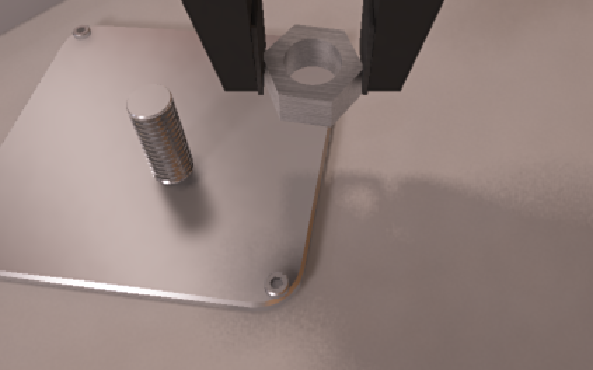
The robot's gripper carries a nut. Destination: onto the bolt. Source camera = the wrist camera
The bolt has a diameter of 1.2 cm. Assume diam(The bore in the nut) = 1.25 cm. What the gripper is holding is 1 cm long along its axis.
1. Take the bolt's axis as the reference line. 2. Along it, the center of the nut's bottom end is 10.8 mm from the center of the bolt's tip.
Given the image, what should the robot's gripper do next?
Tilt the nut's tail end 2° left and 9° away from the camera, pivoting on its leading end. Shift the nut 38 mm left and 20 mm away from the camera. Then guide it straight on.
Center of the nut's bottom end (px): (312, 88)
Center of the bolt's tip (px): (148, 100)
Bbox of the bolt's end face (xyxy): [125, 83, 171, 117]
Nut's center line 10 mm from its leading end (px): (312, 61)
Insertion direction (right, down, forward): [0.08, 0.71, 0.70]
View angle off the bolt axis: 45°
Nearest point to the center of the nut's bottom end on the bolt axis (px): (137, 69)
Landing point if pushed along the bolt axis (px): (316, 119)
